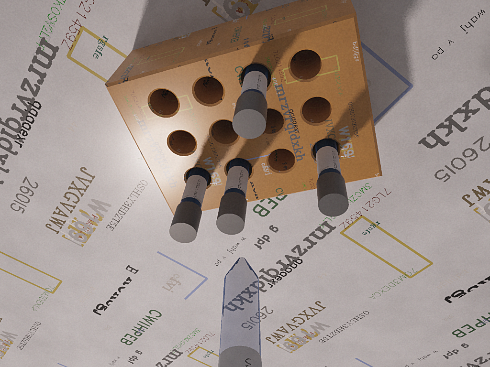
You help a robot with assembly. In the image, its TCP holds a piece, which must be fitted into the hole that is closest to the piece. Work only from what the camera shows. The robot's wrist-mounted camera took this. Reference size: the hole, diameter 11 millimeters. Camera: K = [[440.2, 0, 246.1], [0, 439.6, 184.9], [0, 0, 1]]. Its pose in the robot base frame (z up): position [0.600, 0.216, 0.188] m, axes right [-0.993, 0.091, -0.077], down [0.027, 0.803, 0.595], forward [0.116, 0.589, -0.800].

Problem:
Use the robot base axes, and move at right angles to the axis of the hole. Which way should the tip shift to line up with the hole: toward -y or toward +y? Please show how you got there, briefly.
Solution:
Move to the right ≈ 4.5 mm, along [-0.99, 0.15, 0.00]
Move away from the viewer ≈ -1.6 mm, along [0.15, 0.99, 0.00]
y: 4.5 × 0.15 + -1.6 × 0.99 = -0.9 mm
Final answer: -y
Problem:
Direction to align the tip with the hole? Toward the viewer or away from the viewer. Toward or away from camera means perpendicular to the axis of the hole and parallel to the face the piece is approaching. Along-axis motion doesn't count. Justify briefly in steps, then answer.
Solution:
Tip at (241, 260), hole at (269, 122)
Gap along the axis ≈ 71.7 mm
Pushed straight in, it lands at (257, 124)
Its miss has a component of 3.6 px away from the viewer
Scale that way ≈ 2.29 px/mm
Offset = 3.6 / 2.29 = 1.6 mm
Final answer: toward
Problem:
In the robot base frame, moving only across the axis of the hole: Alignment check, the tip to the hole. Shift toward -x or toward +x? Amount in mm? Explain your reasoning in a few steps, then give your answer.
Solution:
Move to the right ≈ 4.5 mm, along [-0.99, 0.15, 0.00]
Move away from the viewer ≈ -1.6 mm, along [0.15, 0.99, 0.00]
x: 4.5 × -0.99 + -1.6 × 0.15 = -4.7 mm
Final answer: -x, 4.7 mm
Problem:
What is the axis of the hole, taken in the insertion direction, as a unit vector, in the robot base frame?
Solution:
[0.00, 0.00, -1.00]
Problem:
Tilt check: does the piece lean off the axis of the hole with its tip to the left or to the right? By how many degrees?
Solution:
left, 4 degrees
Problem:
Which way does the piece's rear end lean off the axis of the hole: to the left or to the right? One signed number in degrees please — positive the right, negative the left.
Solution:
+4
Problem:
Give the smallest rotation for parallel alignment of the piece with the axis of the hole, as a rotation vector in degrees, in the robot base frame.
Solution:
[-5, 5, 0]
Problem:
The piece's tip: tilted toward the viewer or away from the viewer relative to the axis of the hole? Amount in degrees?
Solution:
away, 6 degrees
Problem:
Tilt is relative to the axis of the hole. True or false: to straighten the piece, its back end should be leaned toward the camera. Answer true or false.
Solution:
false
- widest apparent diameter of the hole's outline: 29 px
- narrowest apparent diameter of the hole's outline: 25 px
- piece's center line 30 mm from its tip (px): (240, 360)
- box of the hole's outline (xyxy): [255, 109, 283, 134]
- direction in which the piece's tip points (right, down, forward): [0.00, -0.52, 0.86]
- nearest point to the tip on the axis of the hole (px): (259, 257)
